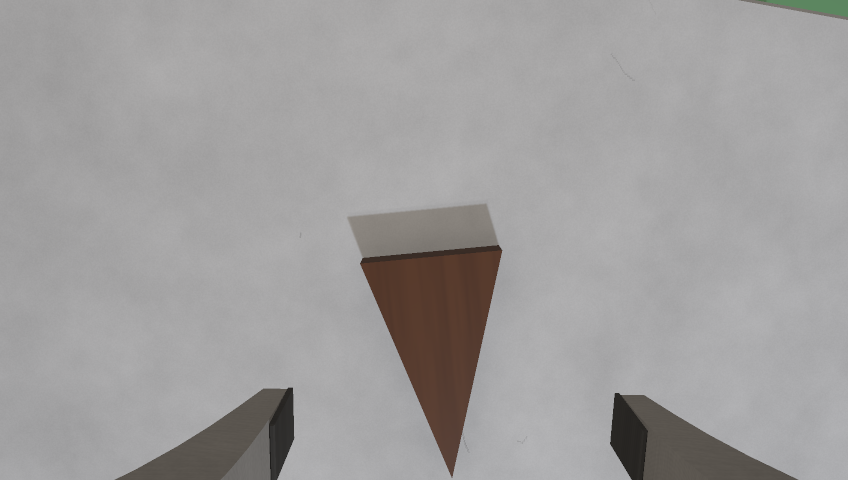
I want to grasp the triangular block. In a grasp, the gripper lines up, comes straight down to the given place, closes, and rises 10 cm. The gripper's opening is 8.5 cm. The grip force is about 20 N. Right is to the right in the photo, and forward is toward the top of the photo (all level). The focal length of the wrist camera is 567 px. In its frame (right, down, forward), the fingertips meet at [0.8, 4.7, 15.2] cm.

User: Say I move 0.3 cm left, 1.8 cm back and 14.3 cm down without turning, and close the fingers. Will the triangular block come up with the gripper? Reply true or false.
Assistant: true

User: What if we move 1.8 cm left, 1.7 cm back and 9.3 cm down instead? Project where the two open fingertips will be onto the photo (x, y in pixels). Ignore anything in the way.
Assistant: [301, 345] and [498, 348]

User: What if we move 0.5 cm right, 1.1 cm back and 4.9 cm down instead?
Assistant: [340, 375] and [579, 379]

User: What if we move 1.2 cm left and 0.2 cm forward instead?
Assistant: [249, 407] and [568, 413]

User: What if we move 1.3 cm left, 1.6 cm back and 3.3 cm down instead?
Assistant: [278, 410] and [536, 415]

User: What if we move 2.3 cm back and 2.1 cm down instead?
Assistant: [311, 450] and [585, 454]

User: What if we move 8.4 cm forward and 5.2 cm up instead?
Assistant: [192, 57] and [760, 70]
